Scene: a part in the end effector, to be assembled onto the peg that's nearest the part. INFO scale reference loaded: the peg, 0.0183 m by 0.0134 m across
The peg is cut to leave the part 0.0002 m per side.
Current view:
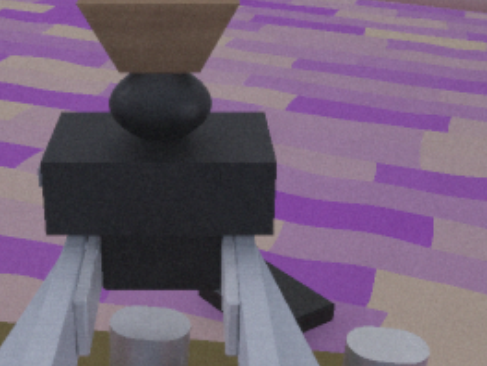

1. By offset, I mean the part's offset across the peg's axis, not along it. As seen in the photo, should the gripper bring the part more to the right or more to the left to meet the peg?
It should bring it more to the left.

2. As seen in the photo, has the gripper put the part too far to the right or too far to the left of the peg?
It has put it too far to the right.

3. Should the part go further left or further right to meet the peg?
left

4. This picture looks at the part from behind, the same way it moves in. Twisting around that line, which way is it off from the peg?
Counterclockwise.

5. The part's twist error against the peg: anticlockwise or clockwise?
The twist error is anticlockwise.

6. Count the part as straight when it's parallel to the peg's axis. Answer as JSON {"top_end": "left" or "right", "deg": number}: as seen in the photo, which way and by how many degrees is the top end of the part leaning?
{"top_end": "left", "deg": 3.1}

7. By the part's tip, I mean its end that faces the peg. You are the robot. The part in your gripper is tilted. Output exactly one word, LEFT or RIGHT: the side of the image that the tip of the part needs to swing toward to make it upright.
LEFT

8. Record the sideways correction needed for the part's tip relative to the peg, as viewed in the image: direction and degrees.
Left, 3.1°
